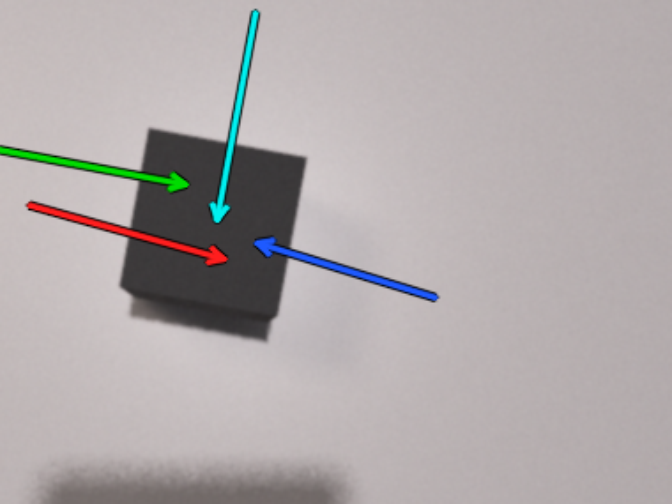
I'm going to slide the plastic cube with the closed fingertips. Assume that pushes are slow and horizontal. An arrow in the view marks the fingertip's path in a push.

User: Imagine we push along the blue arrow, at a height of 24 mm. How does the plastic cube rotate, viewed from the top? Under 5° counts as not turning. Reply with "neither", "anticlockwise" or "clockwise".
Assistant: neither
